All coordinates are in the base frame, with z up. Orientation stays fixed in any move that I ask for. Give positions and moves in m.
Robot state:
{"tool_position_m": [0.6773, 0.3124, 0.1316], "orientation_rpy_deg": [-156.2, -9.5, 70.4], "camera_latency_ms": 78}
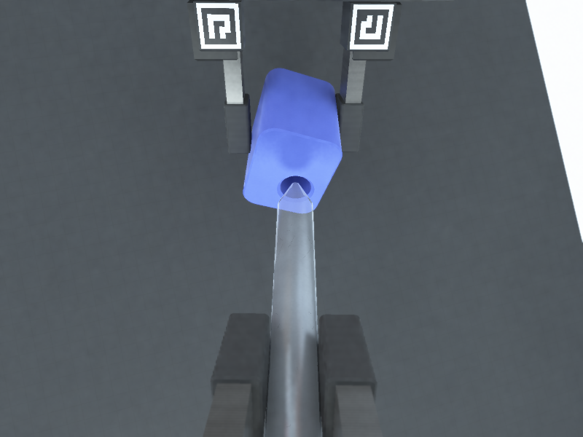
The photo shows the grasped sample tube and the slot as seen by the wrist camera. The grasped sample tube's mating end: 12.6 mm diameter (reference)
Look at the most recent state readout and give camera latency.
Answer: 78 ms
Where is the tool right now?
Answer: [0.6773, 0.3124, 0.1316]
